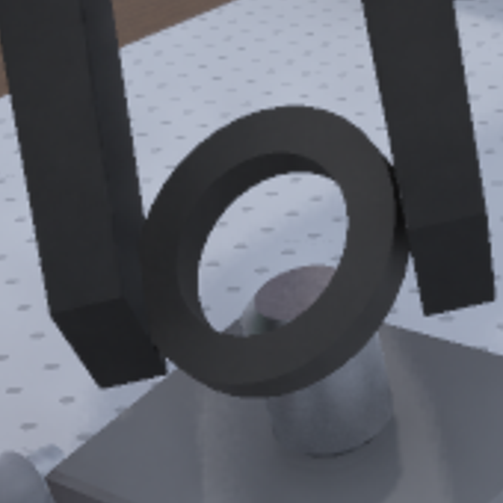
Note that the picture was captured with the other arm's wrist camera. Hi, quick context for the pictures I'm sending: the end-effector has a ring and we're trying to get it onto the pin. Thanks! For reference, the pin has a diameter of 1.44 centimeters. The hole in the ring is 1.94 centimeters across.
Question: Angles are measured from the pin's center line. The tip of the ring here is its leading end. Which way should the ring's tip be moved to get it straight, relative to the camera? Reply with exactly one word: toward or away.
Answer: toward

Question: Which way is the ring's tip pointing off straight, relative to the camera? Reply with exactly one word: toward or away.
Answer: away

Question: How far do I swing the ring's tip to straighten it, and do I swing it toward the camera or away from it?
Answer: 29°, toward the camera

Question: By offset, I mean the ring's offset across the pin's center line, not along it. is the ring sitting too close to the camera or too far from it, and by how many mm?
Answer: too close to the camera, 7.4 mm

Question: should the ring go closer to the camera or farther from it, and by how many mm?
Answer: farther from the camera, 7.4 mm

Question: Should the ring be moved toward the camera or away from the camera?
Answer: away from the camera

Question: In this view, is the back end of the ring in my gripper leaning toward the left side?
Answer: Yes

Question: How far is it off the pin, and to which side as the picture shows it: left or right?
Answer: 1.3 mm to the left

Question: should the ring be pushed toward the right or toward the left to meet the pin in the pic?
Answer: toward the right

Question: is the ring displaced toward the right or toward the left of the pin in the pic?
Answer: toward the left
